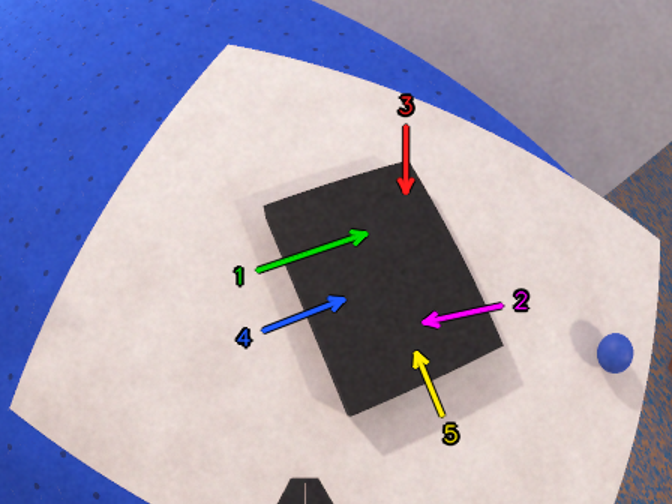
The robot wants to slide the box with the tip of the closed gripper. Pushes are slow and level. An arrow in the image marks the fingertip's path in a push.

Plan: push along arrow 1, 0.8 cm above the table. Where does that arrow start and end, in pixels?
From [258, 270] to [365, 233]

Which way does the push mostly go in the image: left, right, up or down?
right

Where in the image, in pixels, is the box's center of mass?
[382, 277]

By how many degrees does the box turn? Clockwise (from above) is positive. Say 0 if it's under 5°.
27
